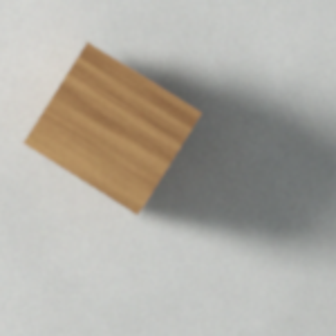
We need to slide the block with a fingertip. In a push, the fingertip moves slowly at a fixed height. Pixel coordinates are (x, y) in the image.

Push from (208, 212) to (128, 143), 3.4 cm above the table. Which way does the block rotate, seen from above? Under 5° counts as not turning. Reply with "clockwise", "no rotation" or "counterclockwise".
no rotation
